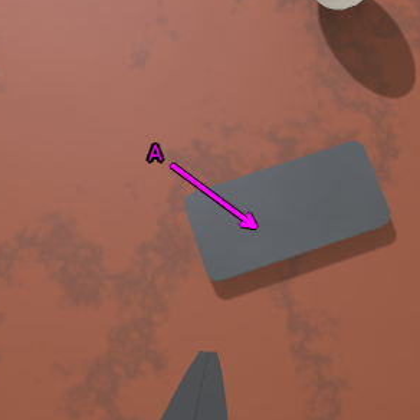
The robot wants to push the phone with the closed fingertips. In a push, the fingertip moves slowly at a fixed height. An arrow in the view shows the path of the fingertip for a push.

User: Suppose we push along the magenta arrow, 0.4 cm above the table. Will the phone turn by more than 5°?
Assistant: Yes
